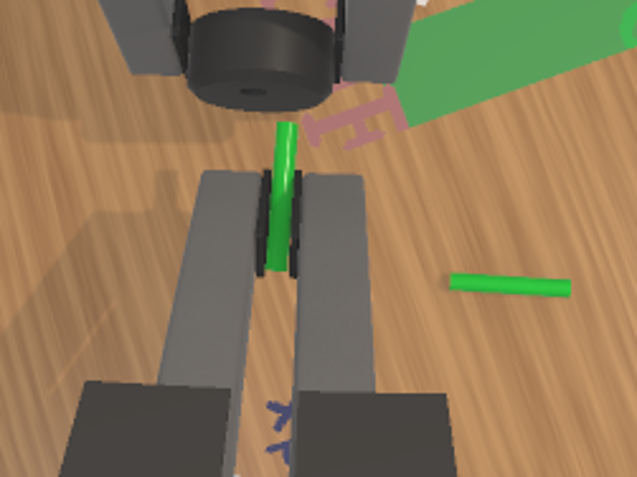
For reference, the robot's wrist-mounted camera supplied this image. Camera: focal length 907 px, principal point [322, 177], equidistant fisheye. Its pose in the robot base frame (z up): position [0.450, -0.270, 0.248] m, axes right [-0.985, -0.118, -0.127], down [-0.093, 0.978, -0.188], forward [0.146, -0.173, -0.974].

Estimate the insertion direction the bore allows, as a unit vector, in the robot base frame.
[0.08, -1.00, 0.03]

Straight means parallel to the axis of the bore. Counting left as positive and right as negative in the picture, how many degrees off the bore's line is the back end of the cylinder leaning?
2°

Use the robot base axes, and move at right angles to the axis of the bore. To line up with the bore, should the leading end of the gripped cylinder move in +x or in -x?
+x

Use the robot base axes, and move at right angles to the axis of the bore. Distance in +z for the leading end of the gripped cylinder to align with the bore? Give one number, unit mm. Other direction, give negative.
-0.1

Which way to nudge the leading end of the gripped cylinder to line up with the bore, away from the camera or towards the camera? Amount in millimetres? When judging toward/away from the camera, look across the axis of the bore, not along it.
Unclear from this view: somewhere between 2.0 mm towards and 9.0 mm away. I'd look again from closer, or from another side.
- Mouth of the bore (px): [253, 92]
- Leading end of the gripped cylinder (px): [287, 123]
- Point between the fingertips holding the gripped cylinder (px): [282, 189]
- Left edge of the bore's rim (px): [238, 91]
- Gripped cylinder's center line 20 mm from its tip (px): [280, 213]
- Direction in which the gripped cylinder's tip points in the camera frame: [0.07, -0.99, 0.12]
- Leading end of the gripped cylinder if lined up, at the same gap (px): [251, 123]
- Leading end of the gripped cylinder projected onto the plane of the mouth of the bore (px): [289, 92]
